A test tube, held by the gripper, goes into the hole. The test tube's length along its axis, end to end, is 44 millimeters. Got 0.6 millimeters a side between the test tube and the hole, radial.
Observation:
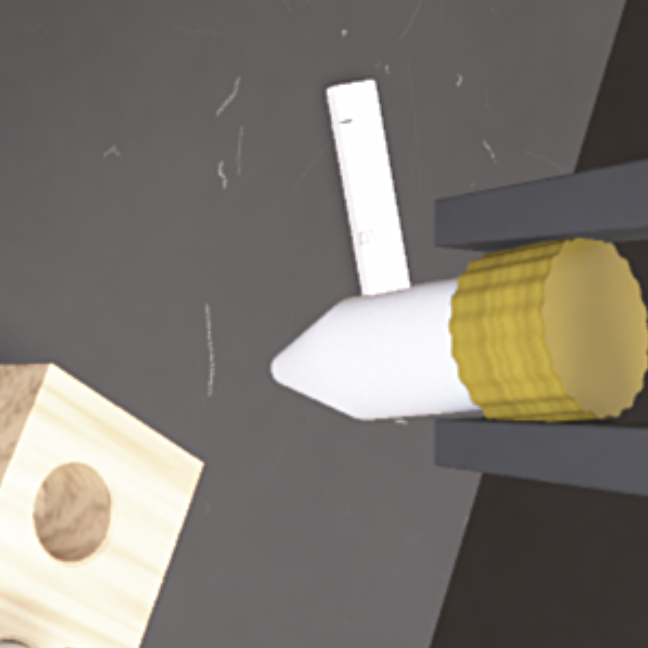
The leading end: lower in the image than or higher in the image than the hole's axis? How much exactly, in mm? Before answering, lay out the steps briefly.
Leading end at (282, 369), hole at (76, 512)
Gap along the axis ≈ 42.8 mm
Pushed straight in, it lands at (80, 374)
Its miss has a component of 138.4 px toward the top of the picture
Scale that way ≈ 6.18 px/mm
Offset = 138.4 / 6.18 = 22.4 mm
Final answer: 22.4 mm higher
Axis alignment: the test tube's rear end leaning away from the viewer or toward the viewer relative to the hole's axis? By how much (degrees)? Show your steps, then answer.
Leading end at (282, 369)
30 mm back along its center line: (477, 342)
If it were straight, that would be at (486, 364)
The difference has a component of 8.7 px toward the viewer
At about 5.21 px/mm, that's 8.7 / 5.21 = 1.7 mm
Its rear end leans asin(1.7 / 30) = 3° that way, so its leading end points away from the viewer
Final answer: 3 degrees toward
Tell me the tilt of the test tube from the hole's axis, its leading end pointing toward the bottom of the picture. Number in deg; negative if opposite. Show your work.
Leading end at (282, 369)
30 mm back along its center line: (477, 342)
If it were straight, that would be at (486, 364)
The difference has a component of 20.9 px toward the top of the picture
At about 8.91 px/mm, that's 20.9 / 8.91 = 2.3 mm
Its rear end leans asin(2.3 / 30) = 4° that way, so its leading end points toward the bottom of the picture
Final answer: 4
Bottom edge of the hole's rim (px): (73, 563)
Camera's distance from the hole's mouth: 18.9 cm
